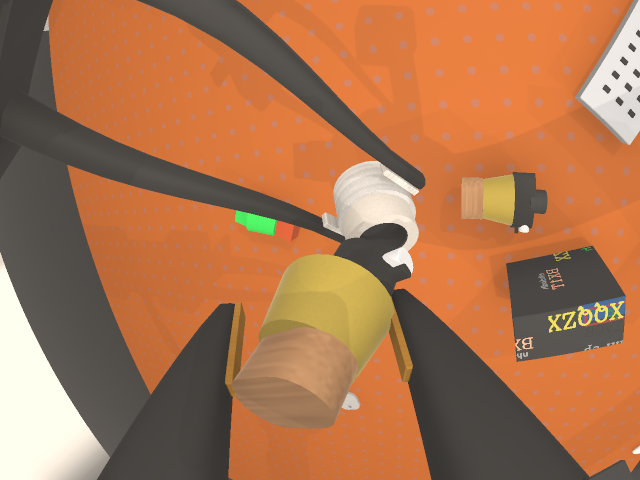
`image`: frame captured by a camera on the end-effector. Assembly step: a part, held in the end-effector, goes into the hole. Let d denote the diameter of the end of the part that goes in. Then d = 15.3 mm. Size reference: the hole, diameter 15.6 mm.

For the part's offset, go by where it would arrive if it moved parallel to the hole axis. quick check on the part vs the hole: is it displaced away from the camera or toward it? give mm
away from the camera, 1 mm
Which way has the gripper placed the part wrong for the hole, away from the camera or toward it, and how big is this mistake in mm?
Away from the camera, 1 mm.
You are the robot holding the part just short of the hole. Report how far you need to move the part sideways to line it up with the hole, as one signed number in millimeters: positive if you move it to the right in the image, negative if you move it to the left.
+8 mm
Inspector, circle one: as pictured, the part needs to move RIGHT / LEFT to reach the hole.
Right
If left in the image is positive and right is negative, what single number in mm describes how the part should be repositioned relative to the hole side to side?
-8 mm
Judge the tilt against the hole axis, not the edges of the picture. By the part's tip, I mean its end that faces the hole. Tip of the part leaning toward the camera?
No
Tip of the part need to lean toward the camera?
Yes
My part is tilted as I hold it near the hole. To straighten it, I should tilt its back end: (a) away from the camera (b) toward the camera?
a
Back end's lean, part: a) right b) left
b
